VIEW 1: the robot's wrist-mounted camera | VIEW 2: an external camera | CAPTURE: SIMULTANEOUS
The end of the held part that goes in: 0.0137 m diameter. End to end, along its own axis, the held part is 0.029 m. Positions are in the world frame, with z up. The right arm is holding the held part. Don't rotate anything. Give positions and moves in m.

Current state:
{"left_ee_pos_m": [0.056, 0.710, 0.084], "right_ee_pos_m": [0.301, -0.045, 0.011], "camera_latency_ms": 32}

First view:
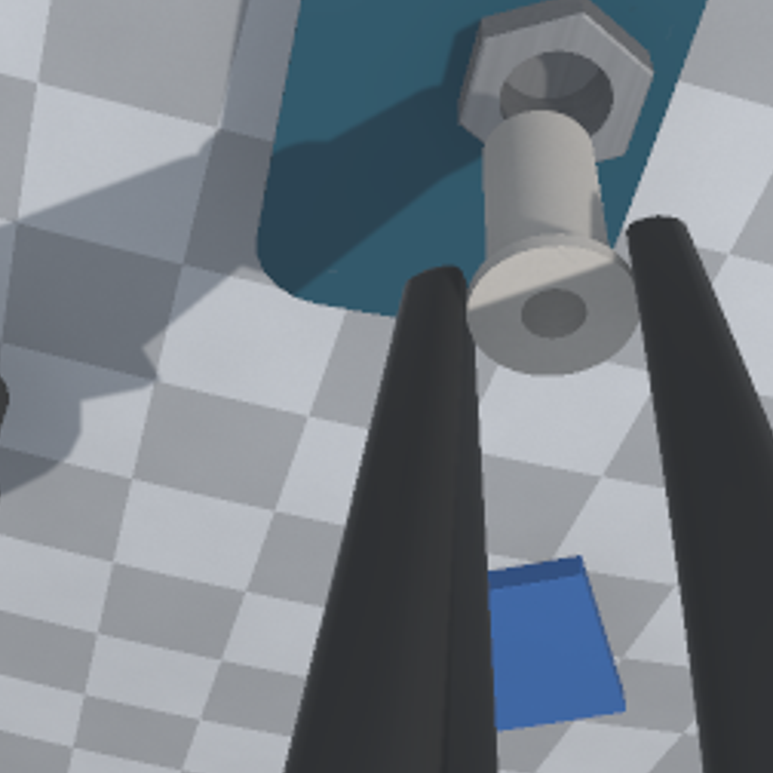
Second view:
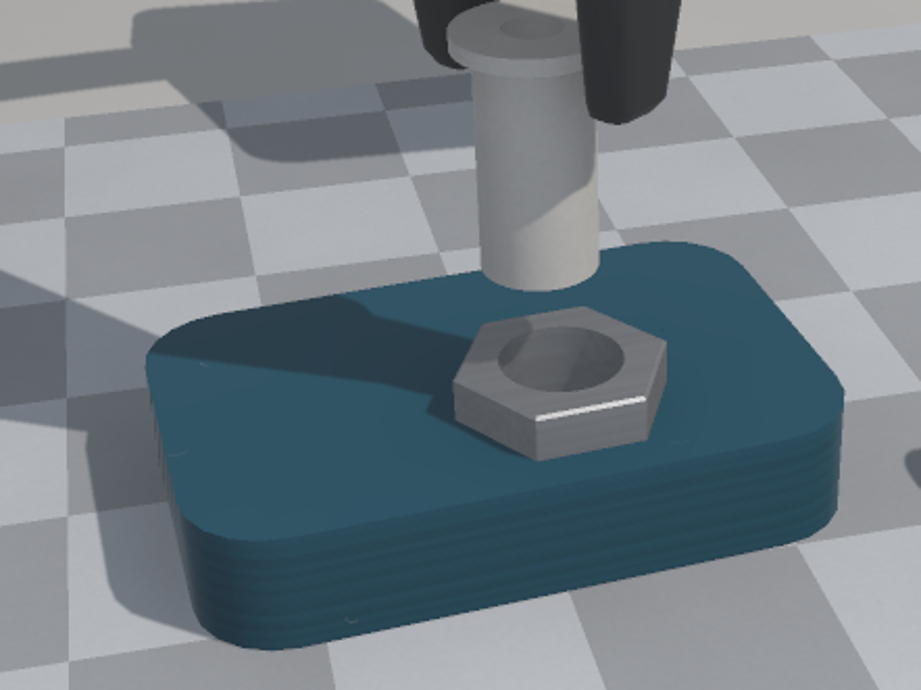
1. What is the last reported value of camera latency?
32 ms
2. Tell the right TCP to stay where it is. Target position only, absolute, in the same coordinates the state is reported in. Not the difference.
[0.301, -0.045, 0.011]
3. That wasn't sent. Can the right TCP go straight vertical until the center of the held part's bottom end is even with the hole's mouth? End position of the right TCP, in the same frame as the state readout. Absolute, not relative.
[0.301, -0.045, -0.001]
